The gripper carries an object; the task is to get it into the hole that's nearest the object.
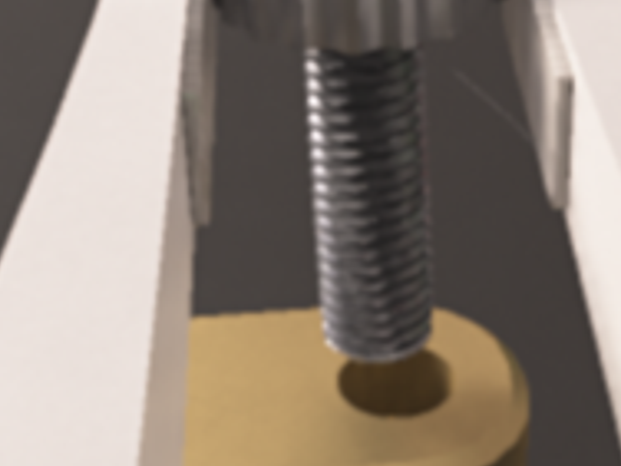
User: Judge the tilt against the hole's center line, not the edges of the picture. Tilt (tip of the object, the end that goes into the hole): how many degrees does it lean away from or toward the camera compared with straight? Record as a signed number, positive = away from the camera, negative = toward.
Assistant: -2.8°
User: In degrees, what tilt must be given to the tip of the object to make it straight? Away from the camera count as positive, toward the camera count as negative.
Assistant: +2.8°
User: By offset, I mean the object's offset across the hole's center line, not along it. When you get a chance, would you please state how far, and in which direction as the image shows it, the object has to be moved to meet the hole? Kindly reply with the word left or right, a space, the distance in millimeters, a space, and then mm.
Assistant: right 1 mm
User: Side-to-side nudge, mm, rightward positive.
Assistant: 1 mm
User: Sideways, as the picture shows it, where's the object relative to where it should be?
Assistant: Too far left
